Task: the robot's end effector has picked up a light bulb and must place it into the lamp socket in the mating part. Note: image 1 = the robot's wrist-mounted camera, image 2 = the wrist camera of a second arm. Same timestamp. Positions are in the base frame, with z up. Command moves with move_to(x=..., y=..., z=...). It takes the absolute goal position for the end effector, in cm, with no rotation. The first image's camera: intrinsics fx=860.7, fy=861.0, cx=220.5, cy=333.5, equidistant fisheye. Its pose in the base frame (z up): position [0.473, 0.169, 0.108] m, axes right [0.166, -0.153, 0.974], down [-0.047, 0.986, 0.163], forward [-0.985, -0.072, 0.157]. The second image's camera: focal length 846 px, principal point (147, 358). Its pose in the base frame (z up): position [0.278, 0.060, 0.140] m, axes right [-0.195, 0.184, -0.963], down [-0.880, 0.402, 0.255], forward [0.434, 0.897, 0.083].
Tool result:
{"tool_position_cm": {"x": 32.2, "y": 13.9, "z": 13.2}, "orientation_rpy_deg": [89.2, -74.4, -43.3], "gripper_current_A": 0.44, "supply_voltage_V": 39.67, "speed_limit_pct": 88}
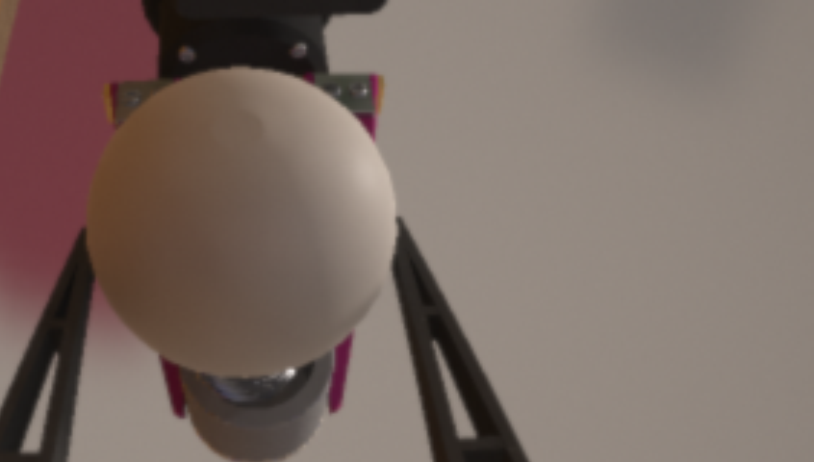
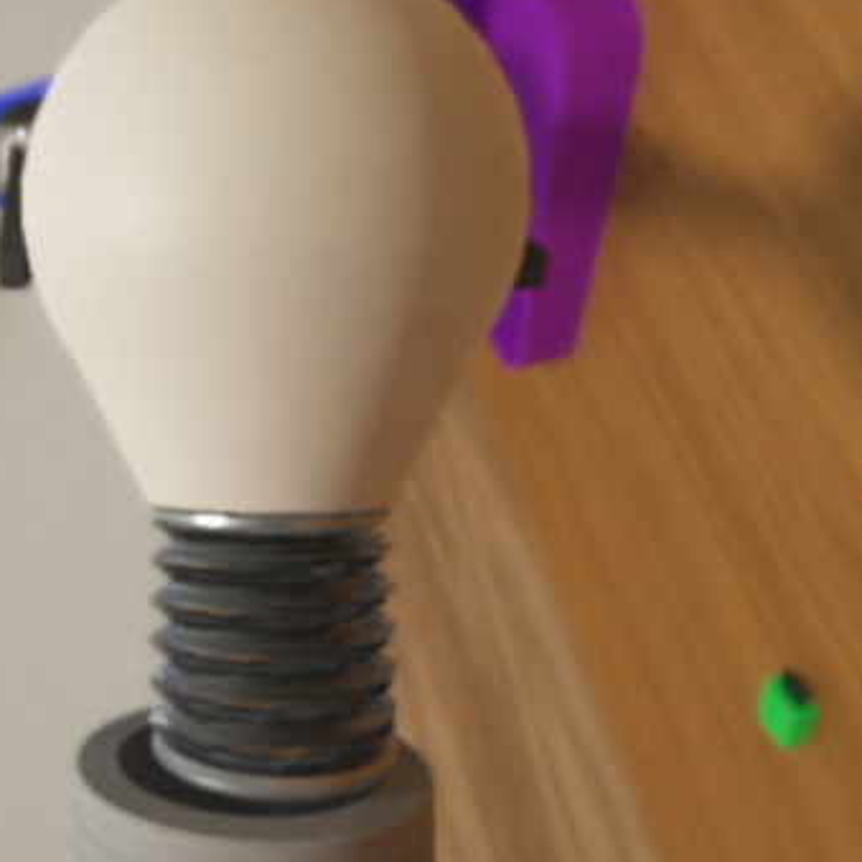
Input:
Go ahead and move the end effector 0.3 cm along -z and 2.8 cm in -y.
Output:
move_to(x=32.2, y=11.1, z=12.9)
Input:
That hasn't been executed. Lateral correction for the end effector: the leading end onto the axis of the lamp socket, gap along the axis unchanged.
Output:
move_to(x=32.2, y=13.9, z=13.4)
